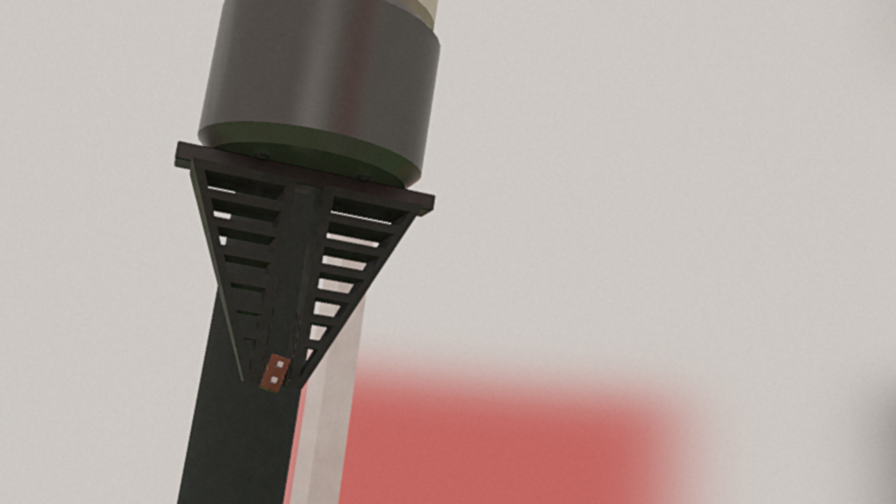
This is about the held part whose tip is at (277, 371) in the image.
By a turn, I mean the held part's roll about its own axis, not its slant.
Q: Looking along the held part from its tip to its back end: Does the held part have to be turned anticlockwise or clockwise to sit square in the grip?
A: anticlockwise
